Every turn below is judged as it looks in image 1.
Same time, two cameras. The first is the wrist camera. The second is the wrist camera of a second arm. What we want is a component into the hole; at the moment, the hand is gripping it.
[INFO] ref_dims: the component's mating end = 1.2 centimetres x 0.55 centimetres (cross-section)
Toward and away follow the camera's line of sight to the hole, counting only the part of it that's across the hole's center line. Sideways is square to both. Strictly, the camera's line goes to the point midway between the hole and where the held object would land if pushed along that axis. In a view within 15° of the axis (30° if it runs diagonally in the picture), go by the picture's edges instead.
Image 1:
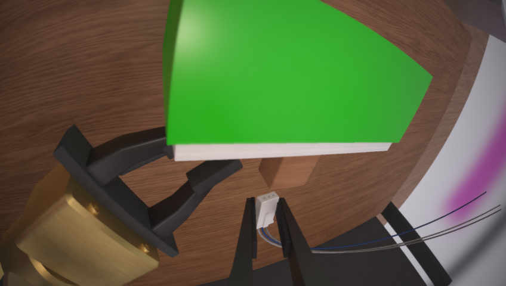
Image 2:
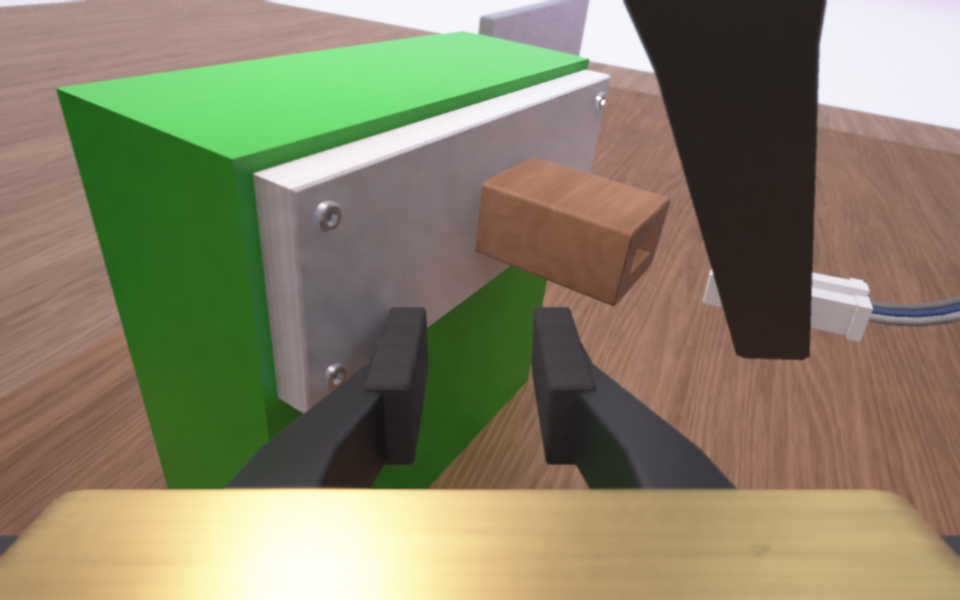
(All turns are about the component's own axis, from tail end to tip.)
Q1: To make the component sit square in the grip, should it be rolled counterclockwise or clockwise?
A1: Clockwise
